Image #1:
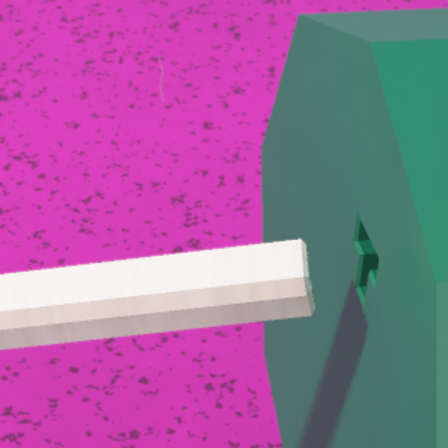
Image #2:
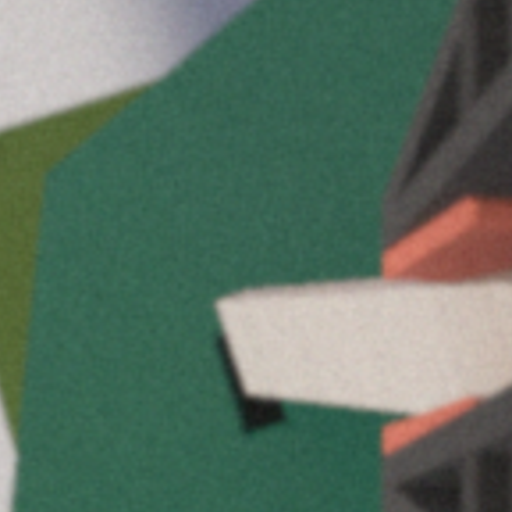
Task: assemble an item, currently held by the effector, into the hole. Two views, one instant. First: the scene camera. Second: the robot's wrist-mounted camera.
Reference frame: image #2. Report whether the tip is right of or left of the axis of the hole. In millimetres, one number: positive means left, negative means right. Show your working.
Tip at (274, 331), hole at (281, 369)
Gap along the axis ≈ 8.0 mm
Pushed straight in, it lands at (276, 342)
Its miss has a component of 4.9 px left
Scale that way ≈ 10.49 px/mm
Offset = 4.9 / 10.49 = 0.5 mm
Final answer: +0.5

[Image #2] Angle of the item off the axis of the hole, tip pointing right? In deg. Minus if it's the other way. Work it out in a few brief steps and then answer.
Tip at (274, 331)
50 mm back along its center line: (450, 330)
If it were straight, that would be at (252, 237)
The difference has a component of 197.2 px right
At about 14.62 px/mm, that's 197.2 / 14.62 = 13.5 mm
Its back end leans asin(13.5 / 50) = 16° that way, so its tip points left
Final answer: -16

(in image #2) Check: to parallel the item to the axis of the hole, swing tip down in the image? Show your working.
Tip at (274, 331)
50 mm back along its center line: (450, 330)
If it were straight, that would be at (252, 237)
The difference has a component of 90.8 px down in the image
At about 14.54 px/mm, that's 90.8 / 14.54 = 6.2 mm
Its back end leans asin(6.2 / 50) = 7° that way, so its tip points up in the image
Final answer: Yes

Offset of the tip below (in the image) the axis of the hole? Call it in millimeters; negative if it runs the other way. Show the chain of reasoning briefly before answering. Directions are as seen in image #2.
Tip at (274, 331), hole at (281, 369)
Gap along the axis ≈ 8.0 mm
Pushed straight in, it lands at (276, 342)
Its miss has a component of 27.2 px up in the image
Scale that way ≈ 10.49 px/mm
Offset = 27.2 / 10.49 = 2.6 mm
Final answer: -2.6
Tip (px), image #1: (311, 283)
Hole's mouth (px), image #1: (363, 266)
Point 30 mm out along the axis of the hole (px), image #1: (147, 279)
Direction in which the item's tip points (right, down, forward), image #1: [0.97, -0.14, -0.18]
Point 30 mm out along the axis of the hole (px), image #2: (271, 328)
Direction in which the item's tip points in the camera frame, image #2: [-0.18, -0.06, 0.98]
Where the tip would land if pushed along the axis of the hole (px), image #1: (368, 279)

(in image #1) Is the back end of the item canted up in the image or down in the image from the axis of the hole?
Down
